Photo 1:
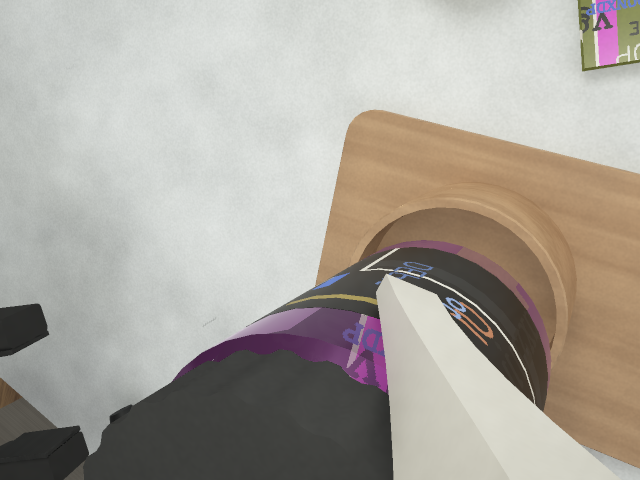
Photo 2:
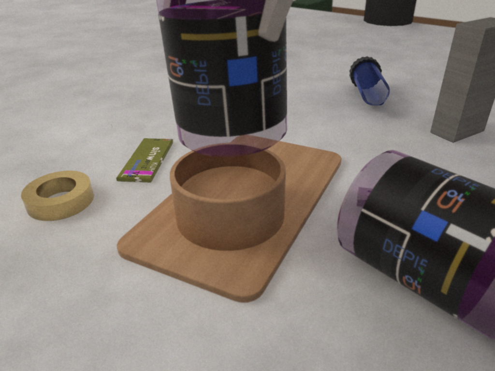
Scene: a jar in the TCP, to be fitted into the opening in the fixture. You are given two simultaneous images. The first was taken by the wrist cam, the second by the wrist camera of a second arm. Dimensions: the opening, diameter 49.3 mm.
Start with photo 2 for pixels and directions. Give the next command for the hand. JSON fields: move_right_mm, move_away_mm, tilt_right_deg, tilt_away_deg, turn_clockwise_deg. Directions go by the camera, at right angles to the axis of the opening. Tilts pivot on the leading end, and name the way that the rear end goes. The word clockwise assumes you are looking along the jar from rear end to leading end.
{"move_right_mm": -3.2, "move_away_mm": -0.6, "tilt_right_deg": 2, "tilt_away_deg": -2, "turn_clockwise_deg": 0}
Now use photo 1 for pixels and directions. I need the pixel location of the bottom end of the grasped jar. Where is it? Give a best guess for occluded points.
(432,348)
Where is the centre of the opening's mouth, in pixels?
(446,309)
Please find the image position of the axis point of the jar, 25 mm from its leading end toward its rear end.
(396,396)
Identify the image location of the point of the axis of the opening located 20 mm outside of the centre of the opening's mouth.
(422,339)
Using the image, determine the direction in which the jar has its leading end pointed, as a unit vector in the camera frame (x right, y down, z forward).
[0.42, -0.18, 0.89]
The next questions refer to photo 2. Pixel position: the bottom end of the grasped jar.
(233,134)
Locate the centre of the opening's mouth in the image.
(227,168)
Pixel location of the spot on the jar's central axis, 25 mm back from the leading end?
(228,78)
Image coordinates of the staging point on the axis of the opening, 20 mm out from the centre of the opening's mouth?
(225,129)
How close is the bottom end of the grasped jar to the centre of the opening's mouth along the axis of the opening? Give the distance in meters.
0.017 m
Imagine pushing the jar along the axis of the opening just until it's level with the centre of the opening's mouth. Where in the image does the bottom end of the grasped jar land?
(234,167)
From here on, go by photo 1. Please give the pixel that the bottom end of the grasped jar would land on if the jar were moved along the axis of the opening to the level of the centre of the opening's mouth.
(452,321)
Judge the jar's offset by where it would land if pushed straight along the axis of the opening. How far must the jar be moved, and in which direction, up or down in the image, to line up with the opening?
3 mm up
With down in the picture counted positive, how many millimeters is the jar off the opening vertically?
3 mm
